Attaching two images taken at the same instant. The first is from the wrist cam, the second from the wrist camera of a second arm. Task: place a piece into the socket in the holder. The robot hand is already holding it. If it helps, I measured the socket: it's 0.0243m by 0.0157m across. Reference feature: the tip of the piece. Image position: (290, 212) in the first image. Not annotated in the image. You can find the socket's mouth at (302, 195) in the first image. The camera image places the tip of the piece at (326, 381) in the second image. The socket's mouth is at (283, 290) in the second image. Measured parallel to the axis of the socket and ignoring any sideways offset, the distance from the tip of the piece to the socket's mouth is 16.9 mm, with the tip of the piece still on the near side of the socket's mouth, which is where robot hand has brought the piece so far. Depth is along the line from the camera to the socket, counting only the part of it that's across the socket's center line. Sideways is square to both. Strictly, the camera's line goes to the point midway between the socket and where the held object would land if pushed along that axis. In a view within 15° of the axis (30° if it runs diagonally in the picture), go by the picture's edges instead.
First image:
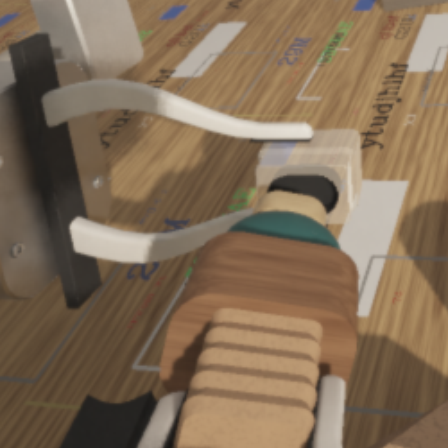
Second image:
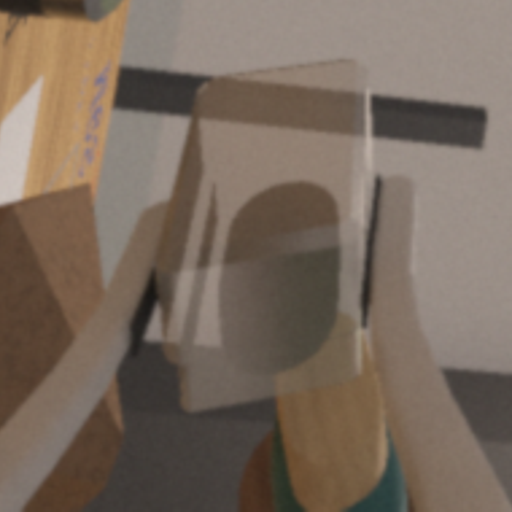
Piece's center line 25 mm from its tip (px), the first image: (279, 265)

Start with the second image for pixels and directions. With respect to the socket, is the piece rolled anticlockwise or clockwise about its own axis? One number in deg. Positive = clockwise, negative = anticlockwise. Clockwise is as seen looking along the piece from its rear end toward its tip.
16.0
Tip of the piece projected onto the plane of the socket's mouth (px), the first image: (302, 182)
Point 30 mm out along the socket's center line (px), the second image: (296, 462)

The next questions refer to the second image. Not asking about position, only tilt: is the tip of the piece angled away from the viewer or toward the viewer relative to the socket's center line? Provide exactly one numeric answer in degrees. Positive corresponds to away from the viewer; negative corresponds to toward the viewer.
-6.0
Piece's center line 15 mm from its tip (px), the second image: (335, 452)
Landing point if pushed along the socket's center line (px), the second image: (320, 283)

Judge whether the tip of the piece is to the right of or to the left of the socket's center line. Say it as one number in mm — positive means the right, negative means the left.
5.1

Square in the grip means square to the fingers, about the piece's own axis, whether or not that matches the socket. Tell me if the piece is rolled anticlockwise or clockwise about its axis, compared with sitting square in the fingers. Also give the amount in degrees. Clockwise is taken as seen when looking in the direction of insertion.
Clockwise, 16.0 degrees

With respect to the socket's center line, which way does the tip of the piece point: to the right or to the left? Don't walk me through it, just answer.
Left

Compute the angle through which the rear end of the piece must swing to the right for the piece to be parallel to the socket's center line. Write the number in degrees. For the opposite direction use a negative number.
-2.2
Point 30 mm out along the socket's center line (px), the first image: (281, 255)

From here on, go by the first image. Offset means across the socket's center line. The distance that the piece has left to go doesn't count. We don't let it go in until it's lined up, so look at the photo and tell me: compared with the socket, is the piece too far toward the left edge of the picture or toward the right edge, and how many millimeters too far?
Toward the left edge, 1.8 mm

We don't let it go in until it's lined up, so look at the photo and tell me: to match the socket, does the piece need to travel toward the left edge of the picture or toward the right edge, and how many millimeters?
Toward the right edge, 1.8 mm
